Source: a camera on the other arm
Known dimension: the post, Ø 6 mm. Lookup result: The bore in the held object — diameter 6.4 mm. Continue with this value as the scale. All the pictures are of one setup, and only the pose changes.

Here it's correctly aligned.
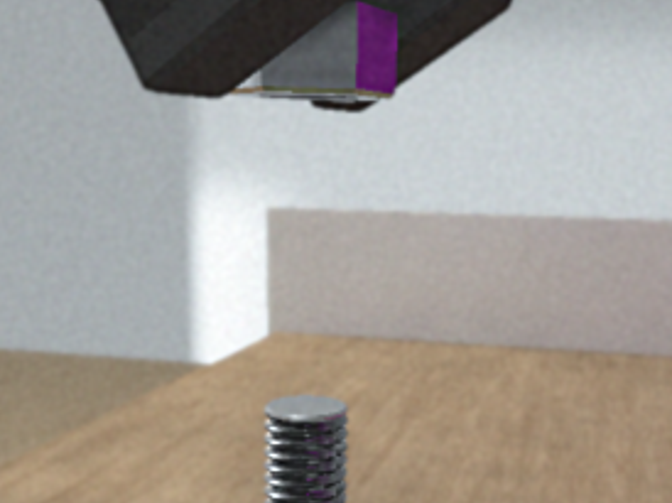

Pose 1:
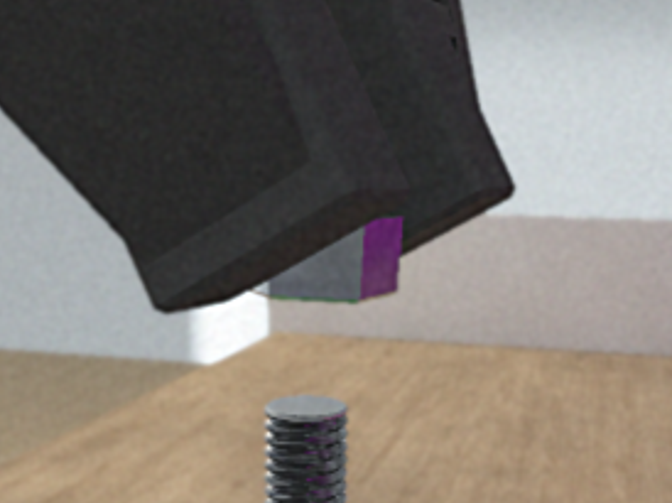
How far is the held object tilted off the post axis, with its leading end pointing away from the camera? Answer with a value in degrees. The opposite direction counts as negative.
0
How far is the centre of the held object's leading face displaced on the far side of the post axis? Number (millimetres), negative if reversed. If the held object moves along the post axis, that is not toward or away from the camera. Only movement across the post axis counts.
-1.4
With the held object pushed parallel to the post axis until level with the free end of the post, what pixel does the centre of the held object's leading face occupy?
(312, 410)
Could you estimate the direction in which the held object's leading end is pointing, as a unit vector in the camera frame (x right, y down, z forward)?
[-0.06, 0.96, 0.26]

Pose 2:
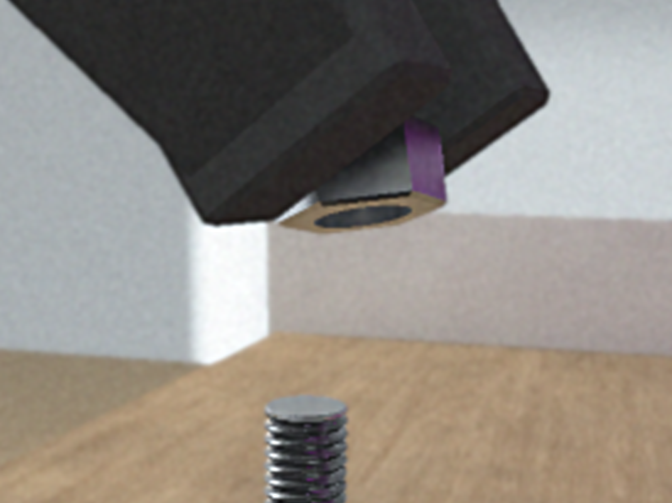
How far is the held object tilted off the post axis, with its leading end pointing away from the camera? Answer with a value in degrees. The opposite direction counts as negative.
-15
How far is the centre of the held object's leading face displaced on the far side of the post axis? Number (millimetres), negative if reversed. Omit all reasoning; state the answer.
-2.1
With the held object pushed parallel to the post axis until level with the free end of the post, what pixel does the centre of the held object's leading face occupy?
(358, 413)
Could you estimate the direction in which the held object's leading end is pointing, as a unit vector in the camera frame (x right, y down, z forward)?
[0.13, 0.99, 0.01]

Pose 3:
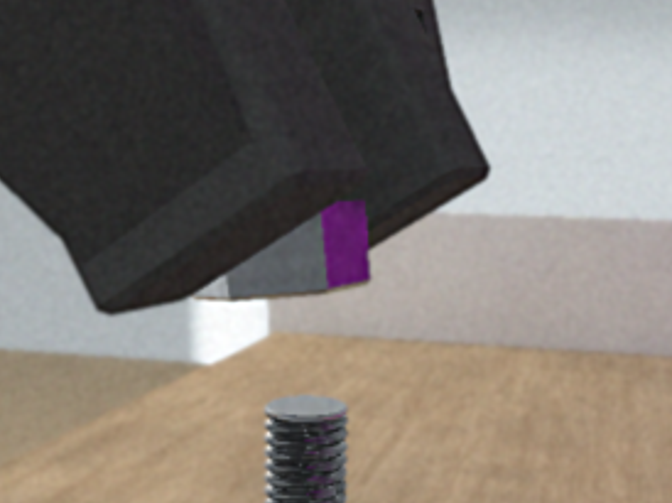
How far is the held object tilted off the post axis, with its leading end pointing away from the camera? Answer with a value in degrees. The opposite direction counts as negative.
-4
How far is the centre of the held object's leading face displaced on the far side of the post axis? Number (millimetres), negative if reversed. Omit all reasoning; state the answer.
-5.6
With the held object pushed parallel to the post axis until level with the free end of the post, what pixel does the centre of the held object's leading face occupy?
(281, 427)
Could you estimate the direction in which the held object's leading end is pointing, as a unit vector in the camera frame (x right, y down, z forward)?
[0.08, 0.98, 0.20]

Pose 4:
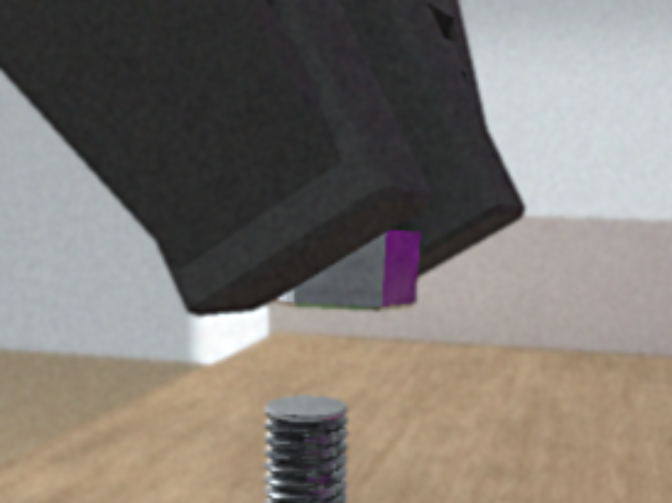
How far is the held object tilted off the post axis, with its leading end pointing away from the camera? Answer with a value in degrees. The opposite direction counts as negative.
-4
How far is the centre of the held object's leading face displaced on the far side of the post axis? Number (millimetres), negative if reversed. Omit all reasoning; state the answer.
0.8
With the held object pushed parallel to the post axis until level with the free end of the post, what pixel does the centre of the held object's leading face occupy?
(333, 402)
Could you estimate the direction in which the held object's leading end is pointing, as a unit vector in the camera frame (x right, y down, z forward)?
[-0.05, 0.98, 0.18]

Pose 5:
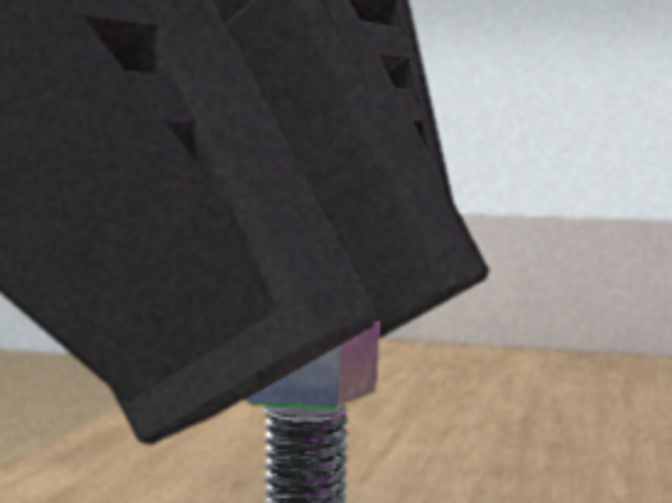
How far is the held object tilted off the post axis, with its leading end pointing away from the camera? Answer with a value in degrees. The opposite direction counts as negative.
-2
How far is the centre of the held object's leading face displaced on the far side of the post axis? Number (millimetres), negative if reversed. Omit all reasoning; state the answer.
-1.5
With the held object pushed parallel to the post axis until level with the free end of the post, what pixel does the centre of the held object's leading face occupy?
(294, 410)
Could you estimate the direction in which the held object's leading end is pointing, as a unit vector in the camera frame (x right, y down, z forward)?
[-0.06, 0.97, 0.22]

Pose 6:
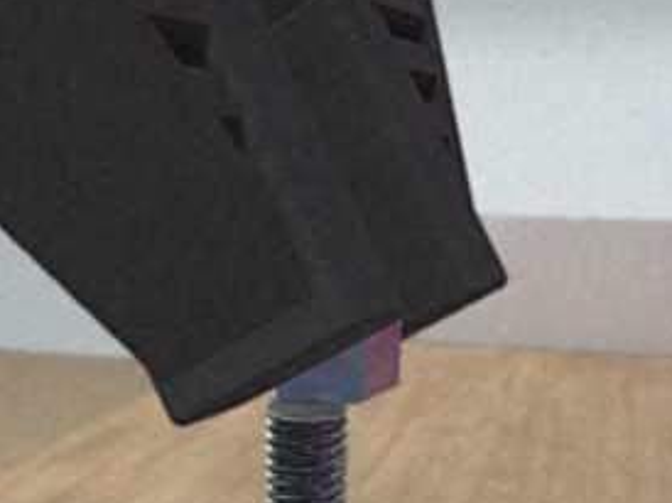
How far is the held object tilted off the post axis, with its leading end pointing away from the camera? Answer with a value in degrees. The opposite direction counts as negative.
0
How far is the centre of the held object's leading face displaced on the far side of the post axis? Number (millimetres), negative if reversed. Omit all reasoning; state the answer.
0.8
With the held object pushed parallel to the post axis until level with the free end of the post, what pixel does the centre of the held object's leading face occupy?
(319, 402)
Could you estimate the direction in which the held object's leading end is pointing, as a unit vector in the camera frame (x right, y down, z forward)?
[-0.03, 0.97, 0.25]

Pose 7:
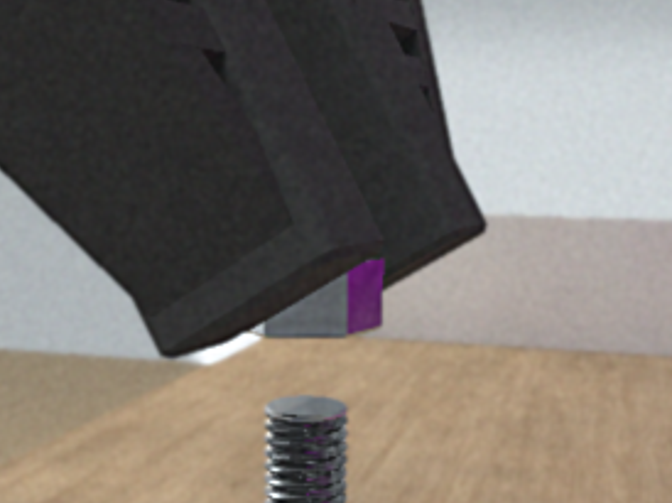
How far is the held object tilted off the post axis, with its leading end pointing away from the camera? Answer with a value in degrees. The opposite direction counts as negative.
-3
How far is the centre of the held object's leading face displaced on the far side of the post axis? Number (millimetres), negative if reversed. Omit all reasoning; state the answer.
4.1
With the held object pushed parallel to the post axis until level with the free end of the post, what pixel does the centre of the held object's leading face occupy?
(305, 390)
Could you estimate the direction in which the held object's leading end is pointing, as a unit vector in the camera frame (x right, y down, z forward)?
[-0.01, 0.98, 0.21]
